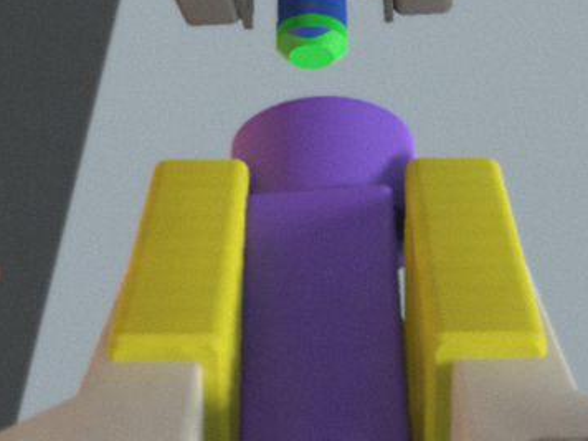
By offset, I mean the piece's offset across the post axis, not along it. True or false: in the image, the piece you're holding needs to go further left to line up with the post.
True

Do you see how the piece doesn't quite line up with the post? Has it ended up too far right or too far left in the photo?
It's ended up too far right.

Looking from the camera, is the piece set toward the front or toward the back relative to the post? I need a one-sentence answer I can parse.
It is set toward the front.

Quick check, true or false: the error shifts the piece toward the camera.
True

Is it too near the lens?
Yes

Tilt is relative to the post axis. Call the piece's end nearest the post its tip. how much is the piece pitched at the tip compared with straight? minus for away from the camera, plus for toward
-3.9°

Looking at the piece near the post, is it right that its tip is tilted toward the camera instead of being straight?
No

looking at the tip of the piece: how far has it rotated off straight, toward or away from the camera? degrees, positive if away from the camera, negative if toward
+3.9°
